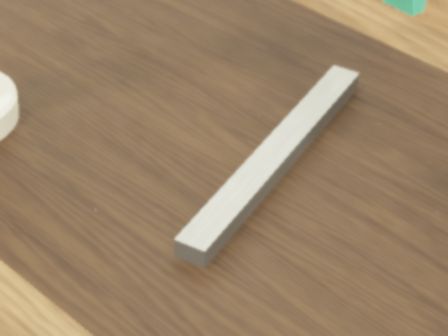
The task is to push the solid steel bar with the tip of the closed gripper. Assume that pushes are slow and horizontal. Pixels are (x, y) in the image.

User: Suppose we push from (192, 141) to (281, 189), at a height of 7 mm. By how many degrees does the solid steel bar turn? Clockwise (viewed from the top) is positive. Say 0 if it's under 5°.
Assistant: -20
